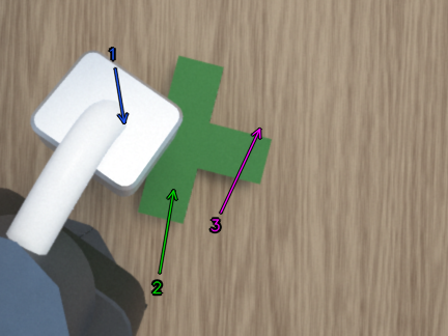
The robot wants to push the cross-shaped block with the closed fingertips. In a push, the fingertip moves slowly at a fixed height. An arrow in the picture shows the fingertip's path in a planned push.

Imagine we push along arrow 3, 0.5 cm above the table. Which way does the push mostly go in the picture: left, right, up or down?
up

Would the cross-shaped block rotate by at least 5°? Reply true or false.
true
